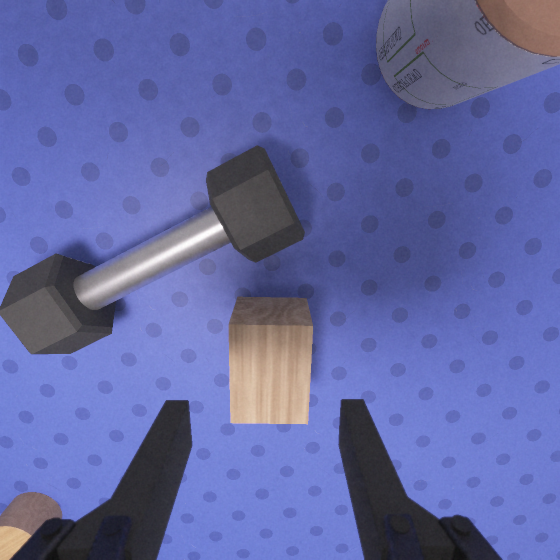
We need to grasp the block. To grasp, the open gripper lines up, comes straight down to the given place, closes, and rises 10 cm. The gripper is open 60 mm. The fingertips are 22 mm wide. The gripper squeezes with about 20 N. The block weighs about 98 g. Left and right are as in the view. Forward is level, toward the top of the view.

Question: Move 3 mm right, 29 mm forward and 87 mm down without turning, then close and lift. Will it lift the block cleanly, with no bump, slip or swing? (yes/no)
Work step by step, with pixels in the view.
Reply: Open fingertips: (225, 289) and (322, 289)
Their height above the table: 32 mm
Way in: clear.
Between the pads: nothing. They close 5 mm to the side of it.
Answer: no
